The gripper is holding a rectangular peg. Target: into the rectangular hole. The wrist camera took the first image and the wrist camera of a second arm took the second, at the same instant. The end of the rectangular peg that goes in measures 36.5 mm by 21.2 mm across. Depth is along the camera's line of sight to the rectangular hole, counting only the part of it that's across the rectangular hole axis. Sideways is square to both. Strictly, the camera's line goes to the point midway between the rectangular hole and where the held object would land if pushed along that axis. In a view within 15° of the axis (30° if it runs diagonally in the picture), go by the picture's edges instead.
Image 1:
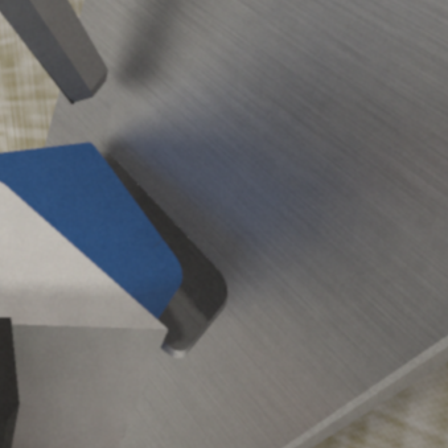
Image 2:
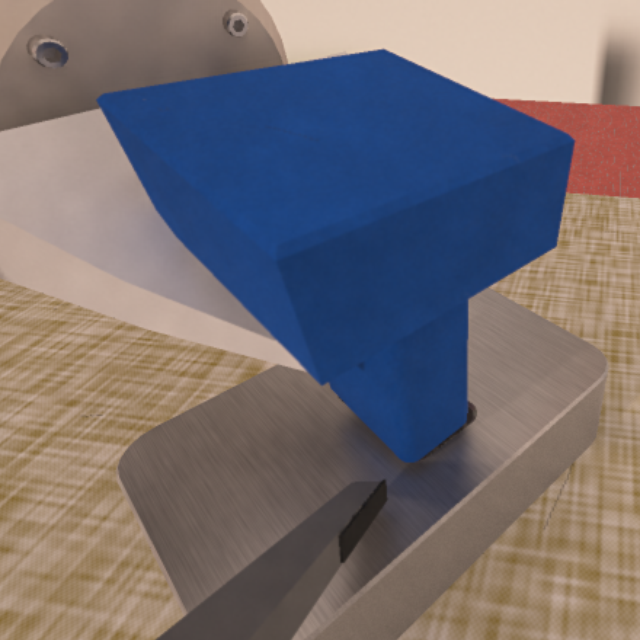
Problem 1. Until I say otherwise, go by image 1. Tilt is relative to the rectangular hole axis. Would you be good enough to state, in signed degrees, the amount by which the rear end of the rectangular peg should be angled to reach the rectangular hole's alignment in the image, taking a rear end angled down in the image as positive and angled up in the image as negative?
+7°
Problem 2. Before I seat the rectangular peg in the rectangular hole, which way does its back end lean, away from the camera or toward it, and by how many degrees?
Away from the camera, by 3 degrees.
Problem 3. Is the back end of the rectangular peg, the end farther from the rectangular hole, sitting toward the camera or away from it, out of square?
Away from it
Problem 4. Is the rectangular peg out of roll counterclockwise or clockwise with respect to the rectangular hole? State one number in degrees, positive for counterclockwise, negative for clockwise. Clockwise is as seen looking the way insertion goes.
1
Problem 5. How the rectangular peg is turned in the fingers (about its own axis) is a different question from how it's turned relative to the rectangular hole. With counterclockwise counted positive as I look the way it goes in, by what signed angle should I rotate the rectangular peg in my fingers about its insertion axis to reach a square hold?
11°
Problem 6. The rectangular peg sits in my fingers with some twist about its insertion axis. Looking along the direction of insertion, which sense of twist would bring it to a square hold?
Counterclockwise
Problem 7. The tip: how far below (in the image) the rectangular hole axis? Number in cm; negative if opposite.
-0.4
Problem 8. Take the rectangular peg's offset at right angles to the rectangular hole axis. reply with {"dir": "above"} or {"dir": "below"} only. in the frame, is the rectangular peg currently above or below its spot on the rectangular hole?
{"dir": "above"}
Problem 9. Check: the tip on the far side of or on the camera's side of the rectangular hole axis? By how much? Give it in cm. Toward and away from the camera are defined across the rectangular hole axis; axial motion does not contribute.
Camera's side, 0.1 cm
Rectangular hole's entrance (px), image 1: [137, 253]
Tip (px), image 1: [112, 238]
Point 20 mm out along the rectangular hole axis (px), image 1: [51, 282]
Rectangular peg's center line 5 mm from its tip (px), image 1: [89, 242]
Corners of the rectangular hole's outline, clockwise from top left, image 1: [100, 148], [231, 290], [174, 360], [70, 227]
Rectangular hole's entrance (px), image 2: [405, 400]
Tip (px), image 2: [398, 400]
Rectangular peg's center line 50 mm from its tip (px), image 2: [371, 247]
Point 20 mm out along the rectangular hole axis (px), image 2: [392, 348]
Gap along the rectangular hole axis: 0.5 cm
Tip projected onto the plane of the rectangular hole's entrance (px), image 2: [401, 413]
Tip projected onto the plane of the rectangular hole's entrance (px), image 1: [134, 231]
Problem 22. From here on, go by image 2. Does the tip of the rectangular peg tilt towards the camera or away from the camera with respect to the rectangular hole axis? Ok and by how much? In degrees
Away, 7 degrees
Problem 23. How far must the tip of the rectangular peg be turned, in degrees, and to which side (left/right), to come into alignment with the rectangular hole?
3 degrees, right
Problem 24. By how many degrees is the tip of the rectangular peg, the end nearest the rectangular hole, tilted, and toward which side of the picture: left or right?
3° to the left
